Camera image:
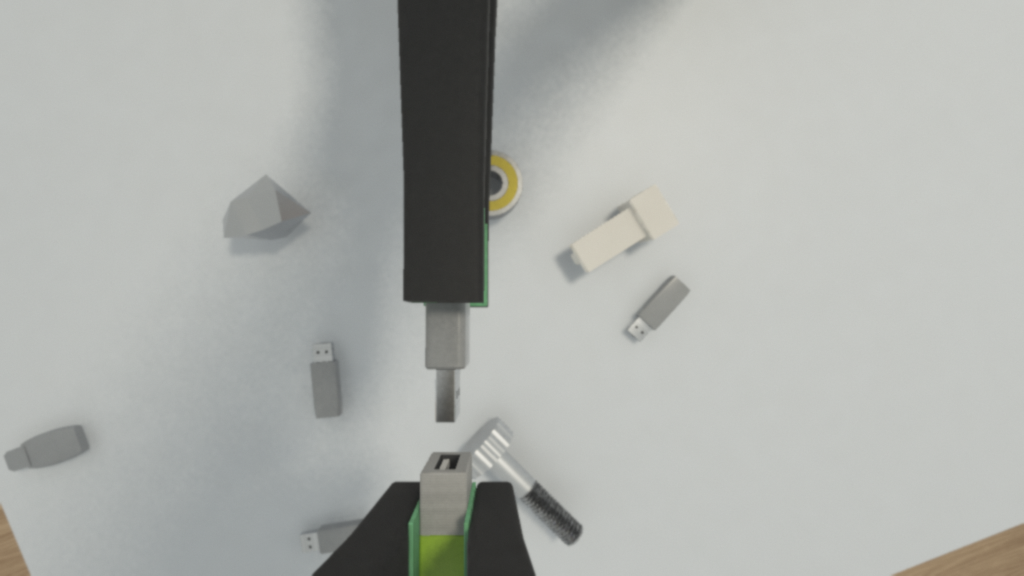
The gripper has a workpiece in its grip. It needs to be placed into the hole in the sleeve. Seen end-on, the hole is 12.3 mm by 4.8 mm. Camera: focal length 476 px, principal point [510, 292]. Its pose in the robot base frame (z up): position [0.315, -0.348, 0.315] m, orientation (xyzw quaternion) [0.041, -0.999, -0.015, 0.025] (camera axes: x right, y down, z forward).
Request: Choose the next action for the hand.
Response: It's lined up and straight, so slide it straight in.

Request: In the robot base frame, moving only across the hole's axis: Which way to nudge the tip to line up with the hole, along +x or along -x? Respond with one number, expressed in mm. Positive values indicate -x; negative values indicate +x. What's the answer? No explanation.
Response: 0.0

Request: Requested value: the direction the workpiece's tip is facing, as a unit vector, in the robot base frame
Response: [-0.08, 0.99, 0.10]

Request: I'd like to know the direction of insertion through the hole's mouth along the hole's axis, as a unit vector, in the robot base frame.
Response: [-0.08, 0.99, 0.10]

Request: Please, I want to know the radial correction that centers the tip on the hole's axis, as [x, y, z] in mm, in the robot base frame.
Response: [0.0, 0.0, 0.0]

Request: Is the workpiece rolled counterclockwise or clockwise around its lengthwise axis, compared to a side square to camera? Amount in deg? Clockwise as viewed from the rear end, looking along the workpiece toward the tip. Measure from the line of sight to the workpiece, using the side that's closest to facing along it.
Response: clockwise, 7 degrees

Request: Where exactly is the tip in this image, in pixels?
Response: [448, 417]

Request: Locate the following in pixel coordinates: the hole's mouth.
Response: [447, 461]

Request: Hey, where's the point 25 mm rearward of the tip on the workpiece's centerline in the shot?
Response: [448, 311]

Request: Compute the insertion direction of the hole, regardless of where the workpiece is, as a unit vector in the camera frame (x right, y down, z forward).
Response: [0.00, 1.00, -0.07]

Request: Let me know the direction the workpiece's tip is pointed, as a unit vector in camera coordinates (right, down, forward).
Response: [0.00, 1.00, -0.06]

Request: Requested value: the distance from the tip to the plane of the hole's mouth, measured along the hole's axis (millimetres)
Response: 10.2 mm

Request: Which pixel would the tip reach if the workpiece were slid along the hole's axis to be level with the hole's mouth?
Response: [448, 461]
